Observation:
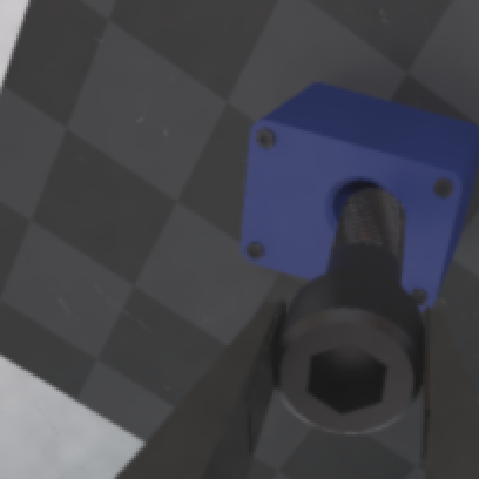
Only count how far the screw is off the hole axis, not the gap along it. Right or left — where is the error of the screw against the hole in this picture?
Right
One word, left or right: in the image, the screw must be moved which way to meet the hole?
left
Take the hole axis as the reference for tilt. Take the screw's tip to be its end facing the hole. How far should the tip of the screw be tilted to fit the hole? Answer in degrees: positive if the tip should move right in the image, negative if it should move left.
+12°
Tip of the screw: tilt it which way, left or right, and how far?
12° to the right
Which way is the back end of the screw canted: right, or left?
It's canted right.
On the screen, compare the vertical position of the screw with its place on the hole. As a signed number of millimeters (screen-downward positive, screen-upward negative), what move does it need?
+3.9 mm
